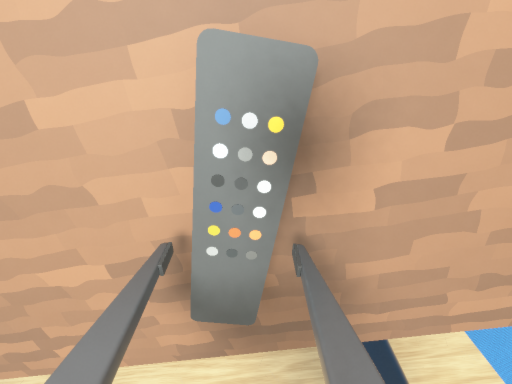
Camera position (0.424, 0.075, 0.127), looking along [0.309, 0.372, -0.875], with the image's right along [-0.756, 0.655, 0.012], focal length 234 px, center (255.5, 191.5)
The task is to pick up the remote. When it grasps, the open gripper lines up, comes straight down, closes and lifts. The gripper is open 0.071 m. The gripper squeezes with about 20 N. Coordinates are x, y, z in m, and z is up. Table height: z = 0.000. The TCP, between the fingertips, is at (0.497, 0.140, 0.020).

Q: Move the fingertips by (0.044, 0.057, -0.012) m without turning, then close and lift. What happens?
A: A finger hits the remote on the way in.

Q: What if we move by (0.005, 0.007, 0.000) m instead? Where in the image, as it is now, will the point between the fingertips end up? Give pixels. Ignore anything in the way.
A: (235, 257)

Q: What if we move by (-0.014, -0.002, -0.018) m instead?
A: (248, 215)
